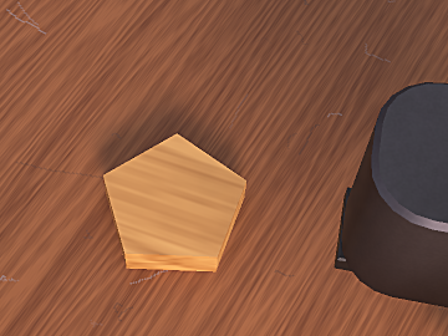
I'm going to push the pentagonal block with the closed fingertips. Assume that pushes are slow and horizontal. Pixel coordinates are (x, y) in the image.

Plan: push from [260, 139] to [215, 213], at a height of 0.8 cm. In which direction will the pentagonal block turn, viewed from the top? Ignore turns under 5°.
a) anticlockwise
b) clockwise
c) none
b
